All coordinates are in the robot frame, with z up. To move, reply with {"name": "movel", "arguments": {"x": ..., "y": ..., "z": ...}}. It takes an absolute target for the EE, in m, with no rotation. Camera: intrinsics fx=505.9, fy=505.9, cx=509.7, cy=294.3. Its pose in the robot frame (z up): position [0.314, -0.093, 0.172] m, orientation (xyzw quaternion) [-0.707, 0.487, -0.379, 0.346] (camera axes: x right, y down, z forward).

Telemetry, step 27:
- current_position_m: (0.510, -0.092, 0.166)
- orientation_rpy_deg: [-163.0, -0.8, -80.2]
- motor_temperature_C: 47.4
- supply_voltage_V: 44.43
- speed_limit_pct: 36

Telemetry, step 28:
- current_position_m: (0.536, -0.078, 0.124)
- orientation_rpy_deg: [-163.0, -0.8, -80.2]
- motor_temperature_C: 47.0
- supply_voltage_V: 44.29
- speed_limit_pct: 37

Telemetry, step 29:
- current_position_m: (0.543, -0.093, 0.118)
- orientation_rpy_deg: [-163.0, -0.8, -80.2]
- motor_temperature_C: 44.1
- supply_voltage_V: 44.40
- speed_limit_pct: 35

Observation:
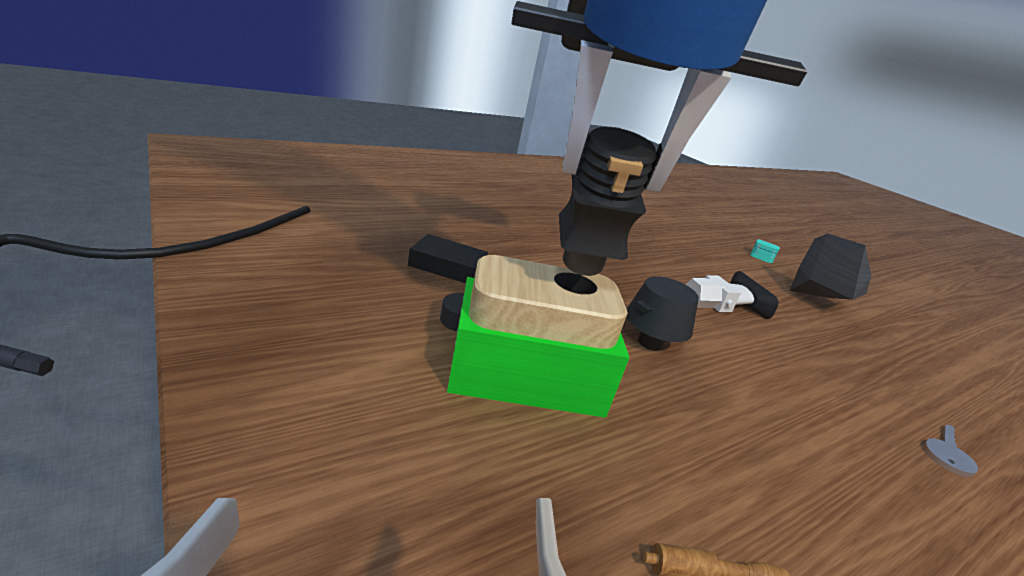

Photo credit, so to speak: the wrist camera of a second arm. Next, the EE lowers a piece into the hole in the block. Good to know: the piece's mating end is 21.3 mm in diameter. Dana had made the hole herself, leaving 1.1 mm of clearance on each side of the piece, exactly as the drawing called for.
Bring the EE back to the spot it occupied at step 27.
{"name": "movel", "arguments": {"x": 0.510, "y": -0.092, "z": 0.166}}

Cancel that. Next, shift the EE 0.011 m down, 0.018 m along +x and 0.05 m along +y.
{"name": "movel", "arguments": {"x": 0.561, "y": -0.043, "z": 0.107}}

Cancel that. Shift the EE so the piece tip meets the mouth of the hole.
{"name": "movel", "arguments": {"x": 0.546, "y": -0.093, "z": 0.105}}
